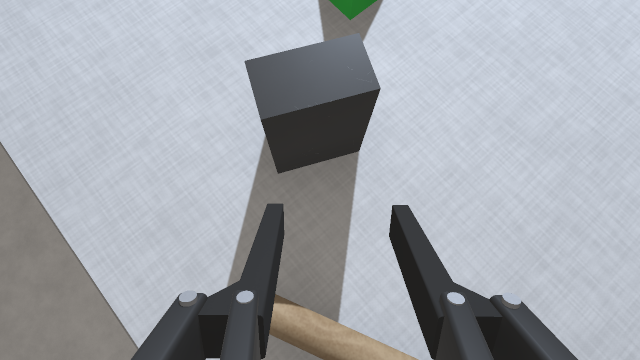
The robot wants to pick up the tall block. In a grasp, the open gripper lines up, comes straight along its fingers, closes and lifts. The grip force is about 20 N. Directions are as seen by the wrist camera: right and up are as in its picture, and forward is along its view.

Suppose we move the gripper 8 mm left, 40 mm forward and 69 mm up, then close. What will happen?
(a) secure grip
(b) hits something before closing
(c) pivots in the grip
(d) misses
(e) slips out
b

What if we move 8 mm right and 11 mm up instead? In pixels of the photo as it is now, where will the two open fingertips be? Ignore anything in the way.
(302, 193) and (409, 194)

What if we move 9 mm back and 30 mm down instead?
(281, 297) and (394, 298)

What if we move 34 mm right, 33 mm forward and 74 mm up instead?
(355, 70) and (443, 71)

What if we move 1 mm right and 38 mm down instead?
(286, 307) and (393, 308)
